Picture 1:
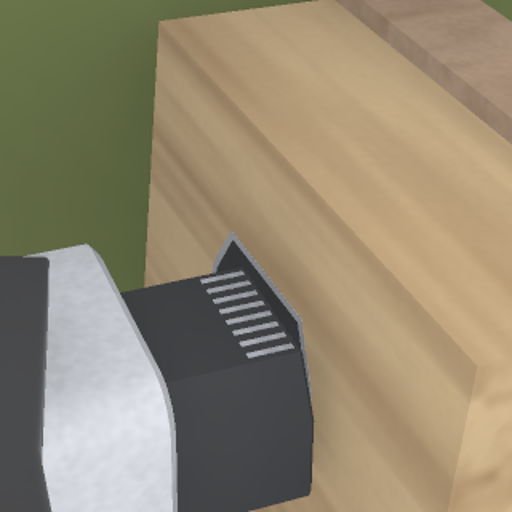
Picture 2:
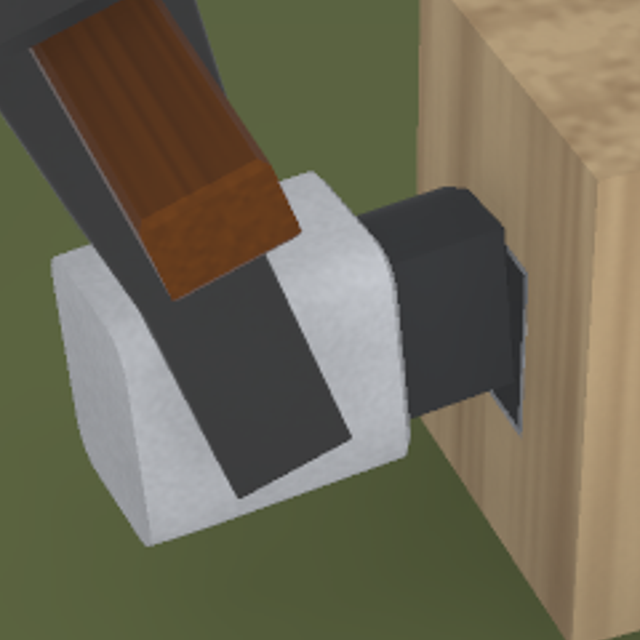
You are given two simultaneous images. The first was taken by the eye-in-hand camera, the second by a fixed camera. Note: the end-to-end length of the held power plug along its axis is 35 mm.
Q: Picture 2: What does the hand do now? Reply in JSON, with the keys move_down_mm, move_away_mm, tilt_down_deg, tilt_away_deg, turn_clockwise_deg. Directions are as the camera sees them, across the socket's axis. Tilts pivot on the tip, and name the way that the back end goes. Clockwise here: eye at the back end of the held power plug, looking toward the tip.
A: {"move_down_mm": 3.9, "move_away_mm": 2.2, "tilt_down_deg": -5, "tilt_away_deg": 0, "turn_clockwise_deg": 3}
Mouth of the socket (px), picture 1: (257, 337)
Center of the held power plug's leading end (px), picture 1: (271, 367)
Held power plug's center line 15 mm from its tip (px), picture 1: (83, 411)
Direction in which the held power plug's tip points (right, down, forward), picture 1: [0.95, -0.16, 0.28]
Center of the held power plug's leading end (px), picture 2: (481, 271)
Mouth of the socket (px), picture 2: (494, 315)
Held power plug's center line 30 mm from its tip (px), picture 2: (156, 383)
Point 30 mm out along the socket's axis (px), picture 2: (164, 394)
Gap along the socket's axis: 1.0 mm
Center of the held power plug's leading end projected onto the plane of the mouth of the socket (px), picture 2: (492, 269)
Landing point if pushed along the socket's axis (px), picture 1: (283, 364)
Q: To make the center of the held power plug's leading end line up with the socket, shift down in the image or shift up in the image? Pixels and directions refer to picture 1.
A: Up
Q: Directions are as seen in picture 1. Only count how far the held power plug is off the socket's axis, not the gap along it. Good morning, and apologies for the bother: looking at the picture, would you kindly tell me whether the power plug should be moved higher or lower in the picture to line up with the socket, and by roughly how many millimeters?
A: Higher, by 2.4 mm
